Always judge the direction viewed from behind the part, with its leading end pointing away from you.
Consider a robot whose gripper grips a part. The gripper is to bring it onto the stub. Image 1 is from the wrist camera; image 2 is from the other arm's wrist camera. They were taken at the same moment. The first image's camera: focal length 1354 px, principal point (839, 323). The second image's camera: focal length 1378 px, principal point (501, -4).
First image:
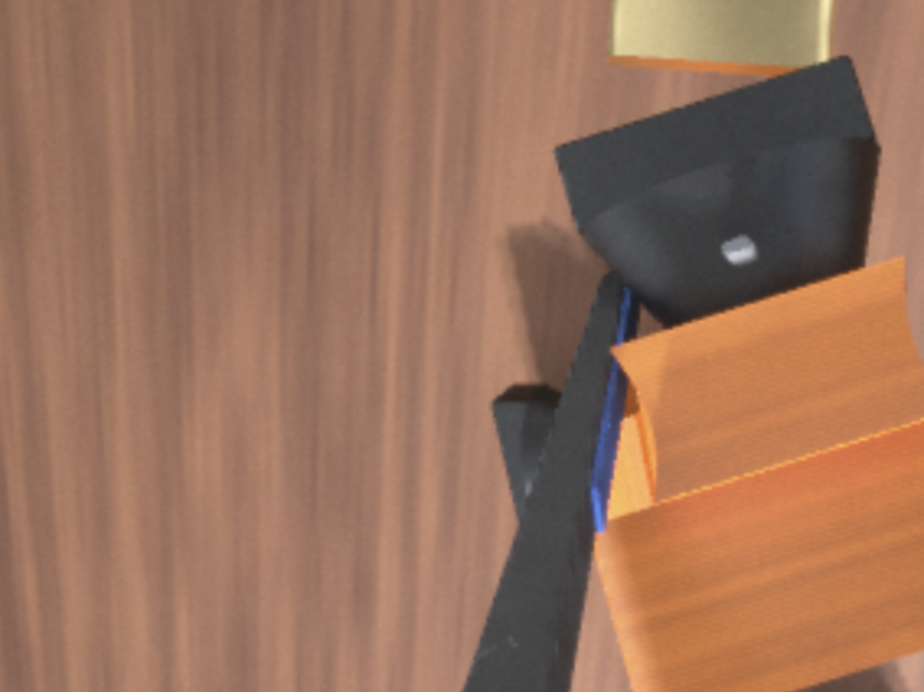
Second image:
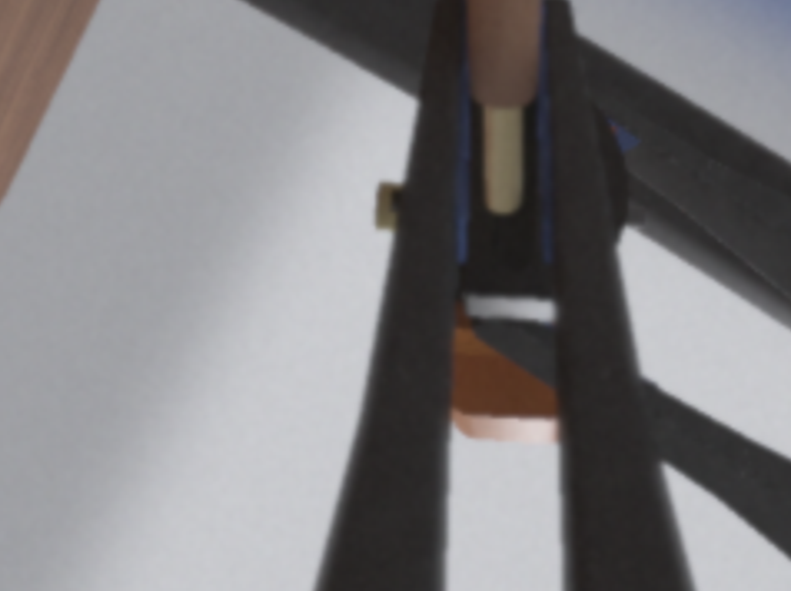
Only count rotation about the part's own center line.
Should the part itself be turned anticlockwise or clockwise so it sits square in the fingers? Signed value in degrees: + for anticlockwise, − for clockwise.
-4
